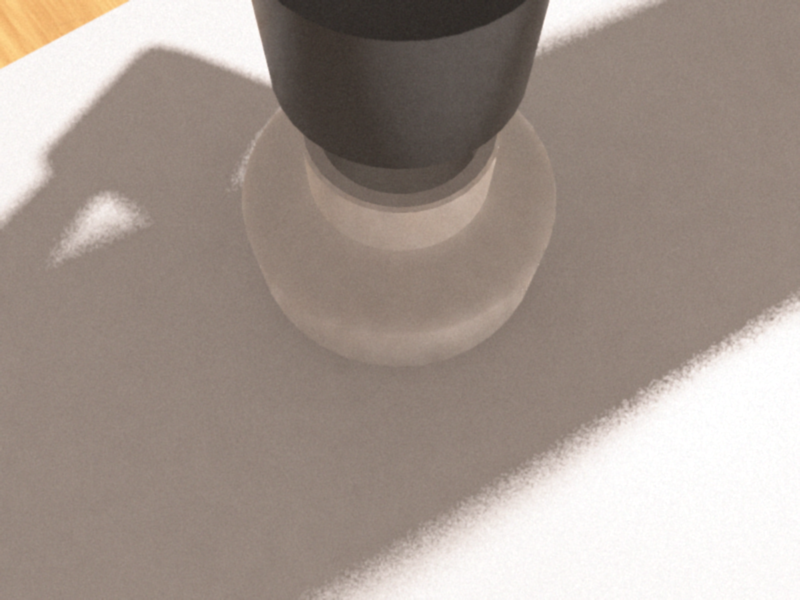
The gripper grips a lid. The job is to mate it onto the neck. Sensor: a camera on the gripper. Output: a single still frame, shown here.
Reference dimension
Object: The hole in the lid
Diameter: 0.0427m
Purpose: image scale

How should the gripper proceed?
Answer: It's lined up and straight, so push it straight on.
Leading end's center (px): [399, 57]
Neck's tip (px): [400, 120]
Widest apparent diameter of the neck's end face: 195 px
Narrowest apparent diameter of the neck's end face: 163 px
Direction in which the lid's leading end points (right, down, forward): [-0.01, 0.36, 0.93]
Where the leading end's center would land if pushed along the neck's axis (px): [398, 120]
